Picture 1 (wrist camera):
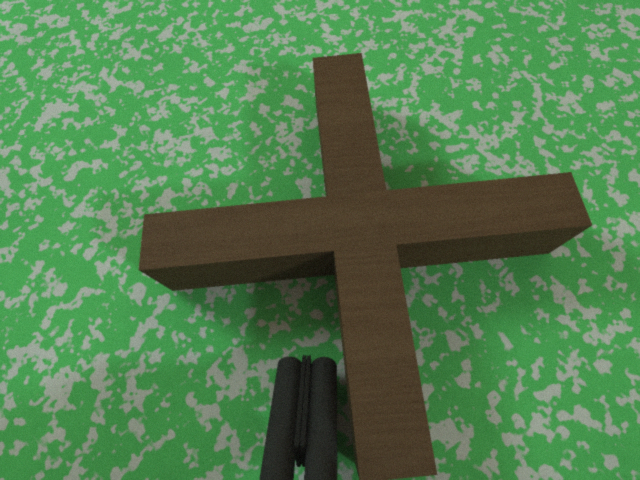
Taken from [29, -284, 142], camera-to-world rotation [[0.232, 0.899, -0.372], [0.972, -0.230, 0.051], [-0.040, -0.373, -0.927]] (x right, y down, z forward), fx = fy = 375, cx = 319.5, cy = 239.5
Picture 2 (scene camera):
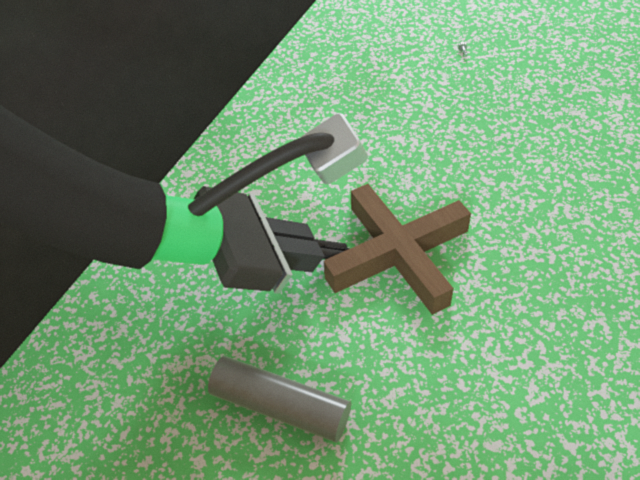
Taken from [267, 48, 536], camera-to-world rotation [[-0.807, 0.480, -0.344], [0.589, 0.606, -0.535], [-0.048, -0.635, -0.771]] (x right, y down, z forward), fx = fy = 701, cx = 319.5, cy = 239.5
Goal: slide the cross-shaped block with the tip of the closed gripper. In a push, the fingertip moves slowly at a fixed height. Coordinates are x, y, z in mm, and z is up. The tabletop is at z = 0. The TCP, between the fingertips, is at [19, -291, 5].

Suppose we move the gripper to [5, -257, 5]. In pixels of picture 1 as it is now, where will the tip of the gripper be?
[389, 303]

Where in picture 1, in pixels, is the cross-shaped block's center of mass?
[358, 235]

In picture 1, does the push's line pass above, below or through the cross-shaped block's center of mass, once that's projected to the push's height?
Below it

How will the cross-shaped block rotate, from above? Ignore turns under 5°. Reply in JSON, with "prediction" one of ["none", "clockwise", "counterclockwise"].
{"prediction": "counterclockwise"}

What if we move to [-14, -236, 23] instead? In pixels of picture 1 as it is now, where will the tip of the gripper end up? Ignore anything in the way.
[438, 224]
